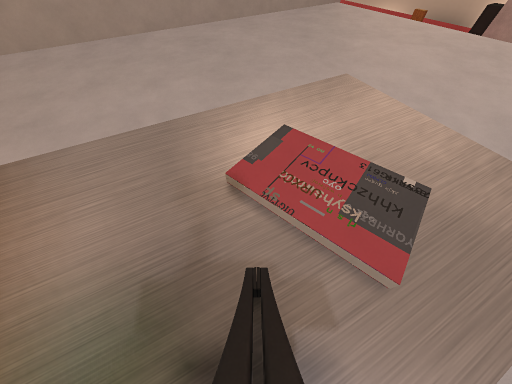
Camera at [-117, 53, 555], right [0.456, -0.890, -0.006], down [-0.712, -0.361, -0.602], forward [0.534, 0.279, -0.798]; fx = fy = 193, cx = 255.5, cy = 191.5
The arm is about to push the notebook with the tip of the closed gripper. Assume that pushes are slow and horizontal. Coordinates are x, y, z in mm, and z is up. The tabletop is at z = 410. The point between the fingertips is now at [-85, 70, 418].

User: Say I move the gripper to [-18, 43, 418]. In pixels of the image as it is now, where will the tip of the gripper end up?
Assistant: [322, 211]

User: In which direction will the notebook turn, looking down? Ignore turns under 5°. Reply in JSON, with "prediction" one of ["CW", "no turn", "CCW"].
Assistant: {"prediction": "CCW"}
